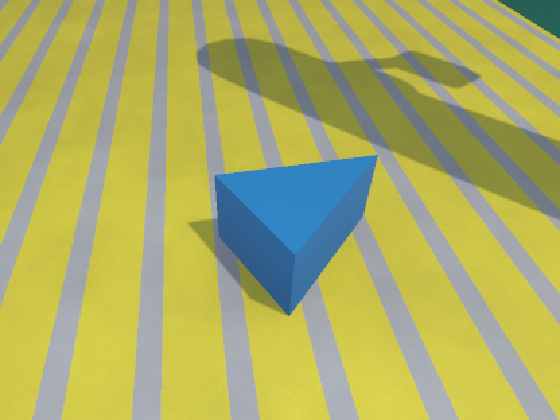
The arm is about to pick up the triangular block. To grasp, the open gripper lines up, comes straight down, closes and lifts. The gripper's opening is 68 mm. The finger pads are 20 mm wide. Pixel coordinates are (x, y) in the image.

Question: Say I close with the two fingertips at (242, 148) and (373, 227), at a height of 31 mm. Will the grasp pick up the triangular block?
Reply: Yes.
